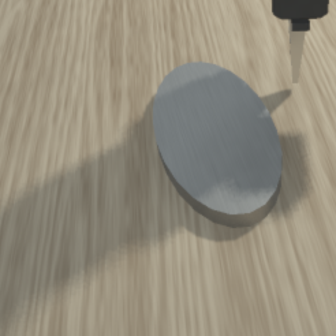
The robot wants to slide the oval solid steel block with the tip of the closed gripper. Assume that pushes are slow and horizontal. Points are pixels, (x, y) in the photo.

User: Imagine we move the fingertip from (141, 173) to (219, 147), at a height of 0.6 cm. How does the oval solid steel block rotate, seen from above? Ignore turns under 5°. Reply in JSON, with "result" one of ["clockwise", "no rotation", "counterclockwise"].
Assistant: {"result": "counterclockwise"}
